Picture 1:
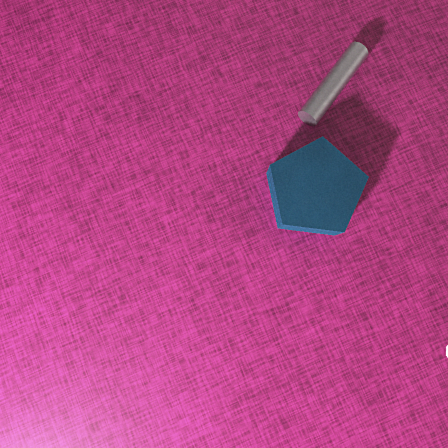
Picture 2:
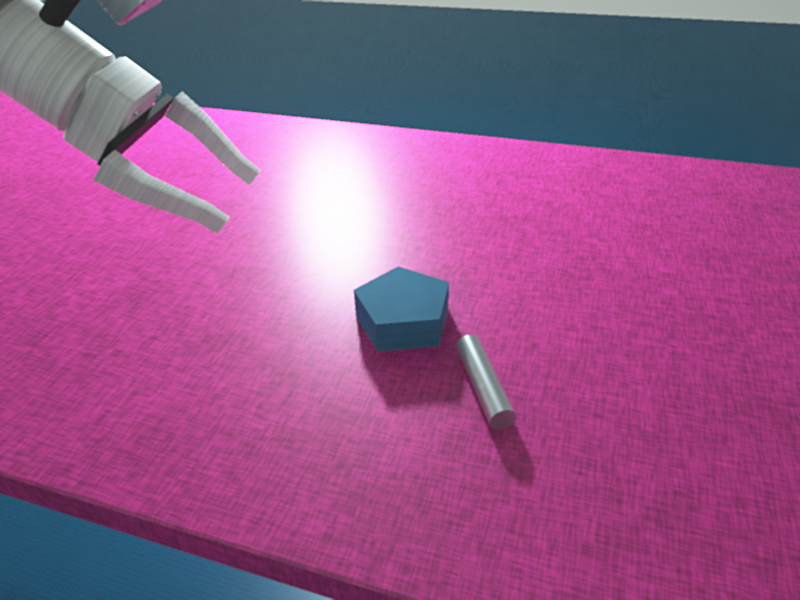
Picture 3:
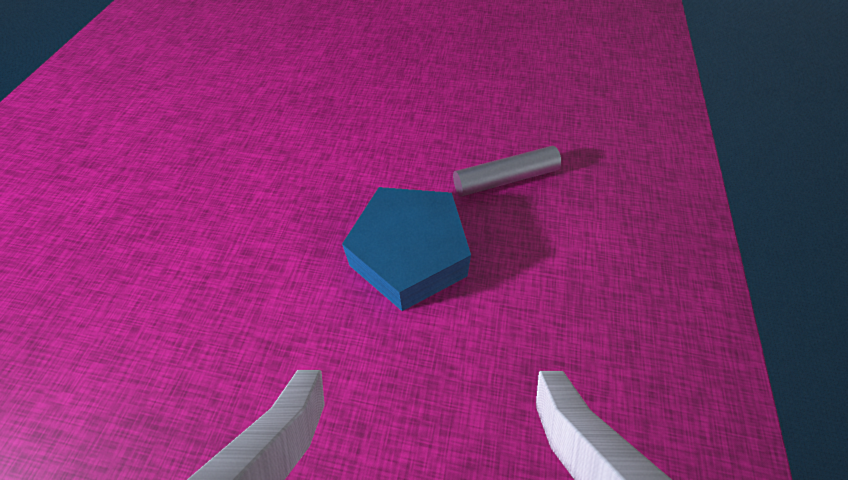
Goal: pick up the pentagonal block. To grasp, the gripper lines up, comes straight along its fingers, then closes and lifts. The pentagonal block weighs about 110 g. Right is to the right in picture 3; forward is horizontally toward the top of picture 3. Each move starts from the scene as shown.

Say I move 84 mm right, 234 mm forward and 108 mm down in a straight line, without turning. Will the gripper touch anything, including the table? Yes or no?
No

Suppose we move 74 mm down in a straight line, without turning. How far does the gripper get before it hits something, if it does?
All the way
